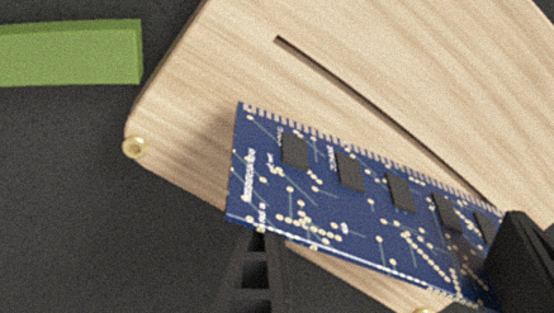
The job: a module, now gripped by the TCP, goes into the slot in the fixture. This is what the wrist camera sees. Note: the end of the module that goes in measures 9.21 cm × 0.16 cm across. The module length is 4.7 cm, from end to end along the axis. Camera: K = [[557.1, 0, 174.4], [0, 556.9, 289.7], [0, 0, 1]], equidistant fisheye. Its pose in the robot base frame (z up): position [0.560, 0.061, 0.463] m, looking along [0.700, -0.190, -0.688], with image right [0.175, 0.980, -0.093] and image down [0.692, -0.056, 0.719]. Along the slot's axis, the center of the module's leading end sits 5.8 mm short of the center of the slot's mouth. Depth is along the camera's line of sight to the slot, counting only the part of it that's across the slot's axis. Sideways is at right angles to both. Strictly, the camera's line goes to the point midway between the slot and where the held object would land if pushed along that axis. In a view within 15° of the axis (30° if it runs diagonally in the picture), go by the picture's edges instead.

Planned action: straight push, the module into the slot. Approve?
Not yet. Swing the module's rear end 2° away from the viewer, pivoting on its leading end. Twist it 15° clockwise, as seen from its rear end. Move the module 6.0 mm to the right and 2.5 mm toward the viewer. Then slide it straight in.

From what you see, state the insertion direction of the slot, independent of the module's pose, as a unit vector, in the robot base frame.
[0.00, 0.00, -1.00]

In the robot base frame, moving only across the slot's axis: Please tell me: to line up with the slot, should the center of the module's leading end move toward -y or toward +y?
+y

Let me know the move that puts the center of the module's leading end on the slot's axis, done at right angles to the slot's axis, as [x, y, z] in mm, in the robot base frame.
[-4.7, 4.5, 0.0]

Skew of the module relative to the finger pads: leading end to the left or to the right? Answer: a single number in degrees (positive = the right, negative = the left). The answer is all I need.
5

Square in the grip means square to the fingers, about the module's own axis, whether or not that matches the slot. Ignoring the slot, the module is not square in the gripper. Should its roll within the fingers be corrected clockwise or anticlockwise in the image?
Anticlockwise

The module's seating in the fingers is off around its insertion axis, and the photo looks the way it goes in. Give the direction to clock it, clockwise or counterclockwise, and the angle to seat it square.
counterclockwise, 18°
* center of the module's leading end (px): x=399, y=165
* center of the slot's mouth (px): x=411, y=138
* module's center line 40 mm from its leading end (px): x=430, y=268
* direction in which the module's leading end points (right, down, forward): [0.14, -0.71, 0.70]
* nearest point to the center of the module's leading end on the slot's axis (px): x=416, y=150
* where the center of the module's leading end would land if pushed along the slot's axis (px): x=394, y=154
